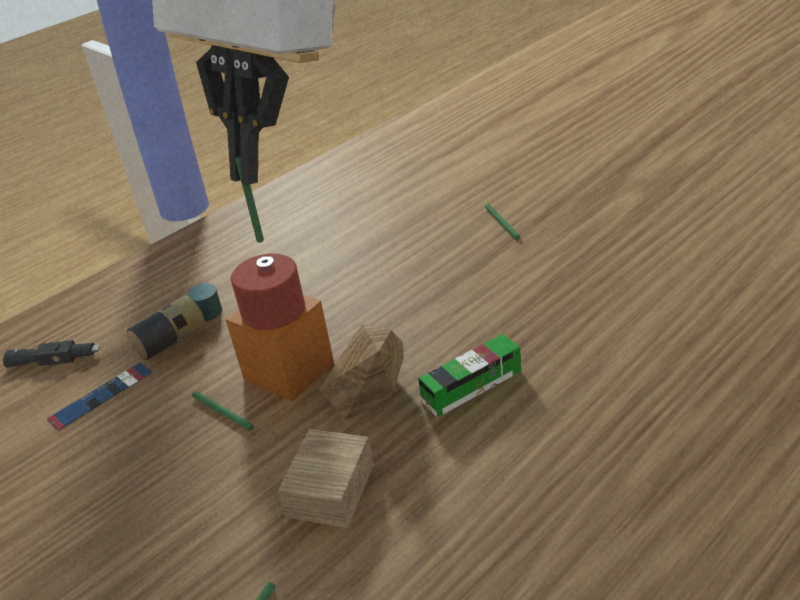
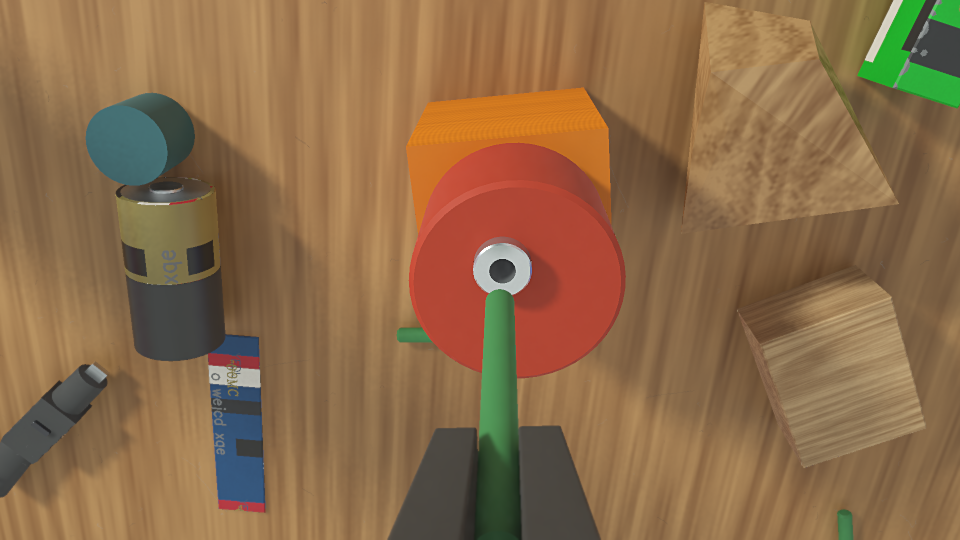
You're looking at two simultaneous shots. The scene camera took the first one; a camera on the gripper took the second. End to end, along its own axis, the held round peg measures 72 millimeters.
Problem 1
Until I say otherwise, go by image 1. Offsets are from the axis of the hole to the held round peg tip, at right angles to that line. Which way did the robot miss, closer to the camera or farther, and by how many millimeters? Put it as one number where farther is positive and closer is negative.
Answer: +1 mm
